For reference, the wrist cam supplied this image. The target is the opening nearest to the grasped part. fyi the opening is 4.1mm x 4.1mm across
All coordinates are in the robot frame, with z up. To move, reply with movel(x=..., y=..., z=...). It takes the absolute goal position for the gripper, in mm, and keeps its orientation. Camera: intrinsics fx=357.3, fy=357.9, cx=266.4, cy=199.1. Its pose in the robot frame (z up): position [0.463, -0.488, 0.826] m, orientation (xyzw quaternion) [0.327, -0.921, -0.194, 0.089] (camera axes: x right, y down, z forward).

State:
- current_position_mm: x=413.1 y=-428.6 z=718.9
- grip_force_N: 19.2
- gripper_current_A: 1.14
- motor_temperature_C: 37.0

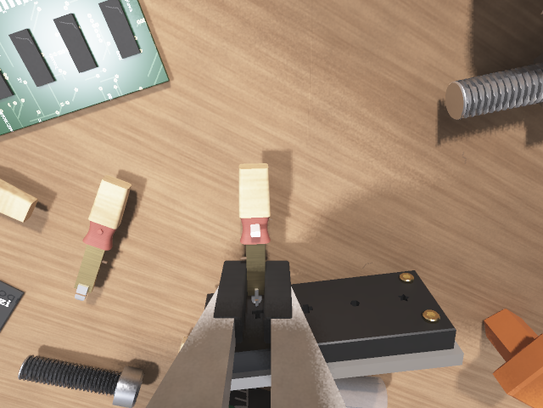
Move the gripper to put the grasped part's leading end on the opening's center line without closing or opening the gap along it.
movel(x=413.0, y=-428.7, z=722.4)
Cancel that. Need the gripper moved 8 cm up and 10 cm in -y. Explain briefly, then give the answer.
Now at x=413.1 y=-428.6 z=718.9
Move by x=0.0 y=-100.0 z=80.0
x: 413.1 + 0.0 = 413.1
y: -428.6 - 100.0 = -528.6
z: 718.9 + 80.0 = 798.9
=> movel(x=413.1, y=-528.6, z=798.9)
